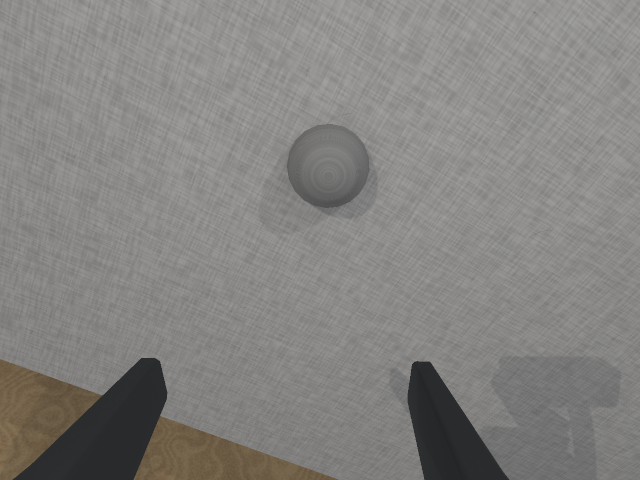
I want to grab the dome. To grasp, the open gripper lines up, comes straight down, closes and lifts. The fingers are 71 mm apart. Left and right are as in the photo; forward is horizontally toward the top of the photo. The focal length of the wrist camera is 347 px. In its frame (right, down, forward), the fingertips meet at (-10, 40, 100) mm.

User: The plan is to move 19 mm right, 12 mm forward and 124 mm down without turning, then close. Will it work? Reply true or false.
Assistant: false

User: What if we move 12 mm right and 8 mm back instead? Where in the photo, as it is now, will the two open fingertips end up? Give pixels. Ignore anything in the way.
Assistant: (209, 398) and (448, 401)

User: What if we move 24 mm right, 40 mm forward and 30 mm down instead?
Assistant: (254, 213) and (475, 215)
